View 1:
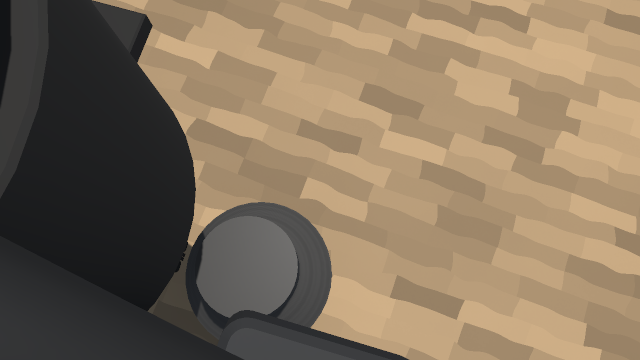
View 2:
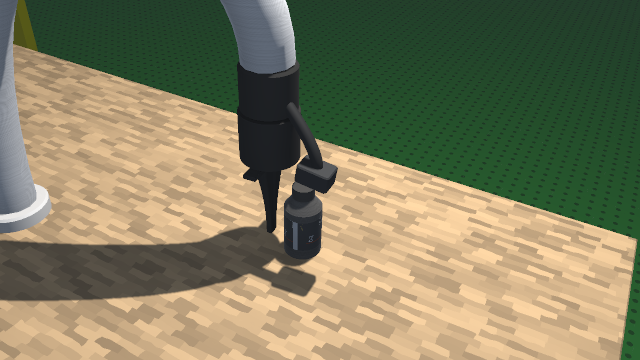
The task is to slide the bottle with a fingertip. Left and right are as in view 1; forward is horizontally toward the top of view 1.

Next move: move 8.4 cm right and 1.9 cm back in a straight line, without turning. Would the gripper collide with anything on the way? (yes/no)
yes
